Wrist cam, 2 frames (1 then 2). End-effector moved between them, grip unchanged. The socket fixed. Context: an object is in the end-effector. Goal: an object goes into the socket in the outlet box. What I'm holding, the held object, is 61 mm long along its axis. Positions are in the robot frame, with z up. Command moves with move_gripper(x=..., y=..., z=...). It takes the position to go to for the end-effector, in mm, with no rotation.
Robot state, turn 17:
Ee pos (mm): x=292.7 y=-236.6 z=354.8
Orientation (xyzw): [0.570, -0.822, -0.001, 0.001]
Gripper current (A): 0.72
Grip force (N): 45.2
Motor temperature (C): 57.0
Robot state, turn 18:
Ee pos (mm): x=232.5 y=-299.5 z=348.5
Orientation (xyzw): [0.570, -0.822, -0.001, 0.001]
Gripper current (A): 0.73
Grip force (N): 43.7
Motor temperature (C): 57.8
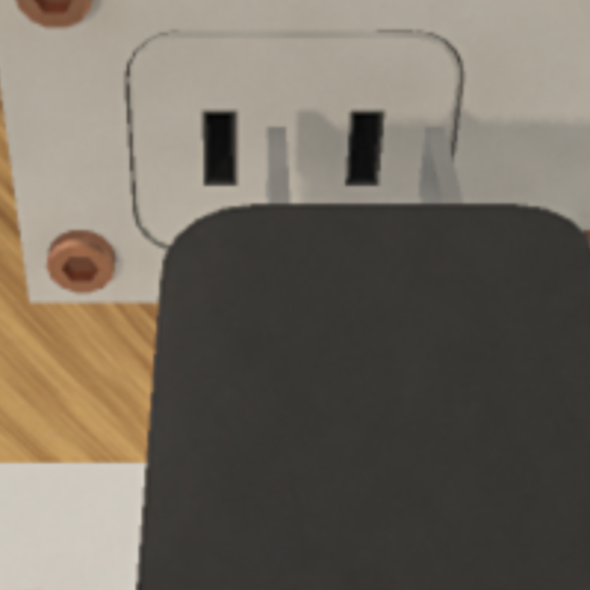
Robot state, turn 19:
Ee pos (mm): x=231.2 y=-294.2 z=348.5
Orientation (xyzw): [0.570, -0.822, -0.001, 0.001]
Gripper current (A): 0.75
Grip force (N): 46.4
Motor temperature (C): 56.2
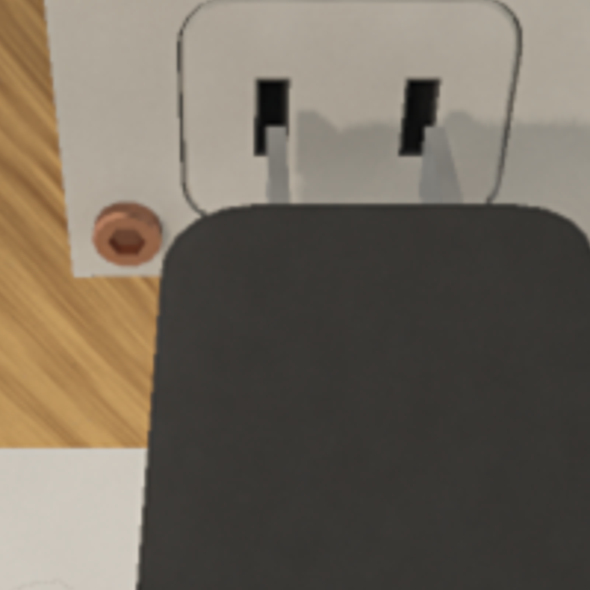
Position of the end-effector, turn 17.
x=292.7 y=-236.6 z=354.8

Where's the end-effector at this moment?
x=231.2 y=-294.2 z=348.5

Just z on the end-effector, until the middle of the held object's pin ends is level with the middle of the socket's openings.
move_gripper(x=231.2, y=-294.2, z=342.1)

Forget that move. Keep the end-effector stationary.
move_gripper(x=231.2, y=-294.2, z=348.5)
